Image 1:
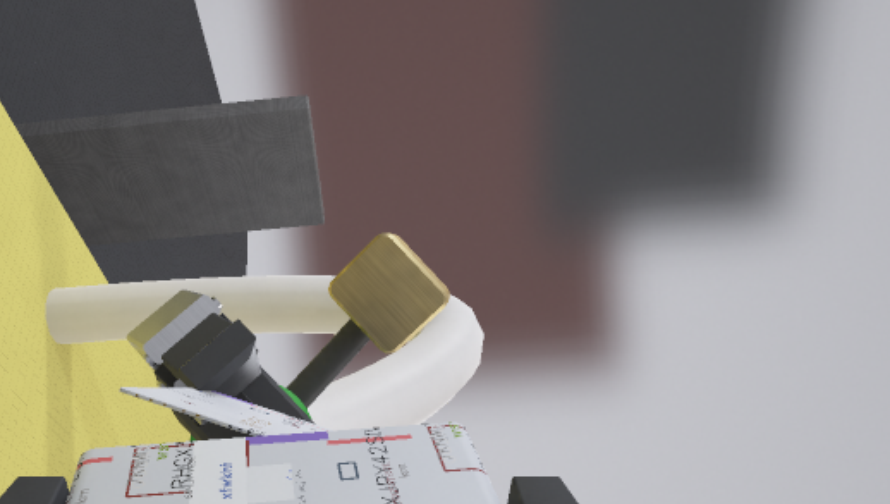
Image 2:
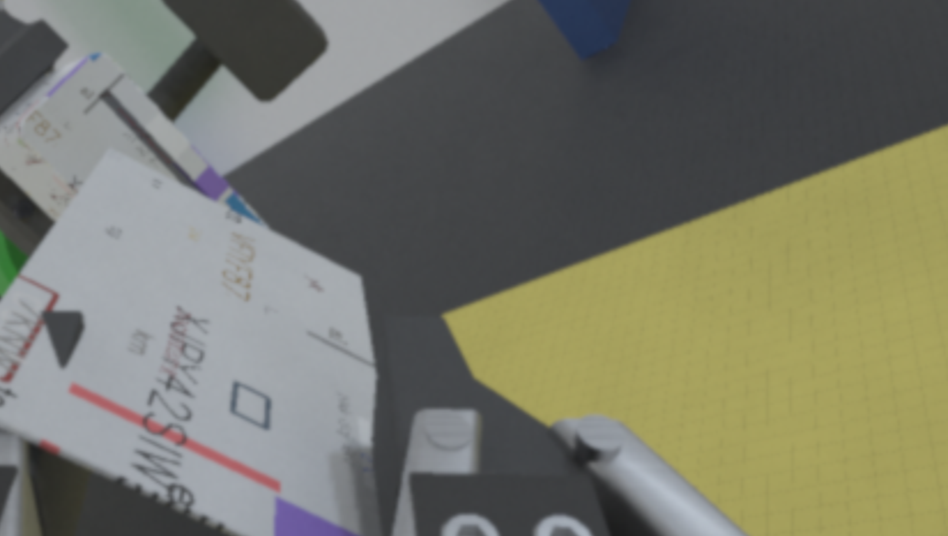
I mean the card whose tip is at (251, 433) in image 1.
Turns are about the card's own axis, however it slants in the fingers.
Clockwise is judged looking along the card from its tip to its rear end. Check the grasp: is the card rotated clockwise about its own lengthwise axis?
no
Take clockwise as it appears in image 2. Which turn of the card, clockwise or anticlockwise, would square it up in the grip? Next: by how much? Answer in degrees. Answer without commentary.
28° anticlockwise
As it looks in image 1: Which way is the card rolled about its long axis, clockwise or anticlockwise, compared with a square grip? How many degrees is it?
28° anticlockwise
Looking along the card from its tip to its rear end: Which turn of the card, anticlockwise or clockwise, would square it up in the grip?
clockwise
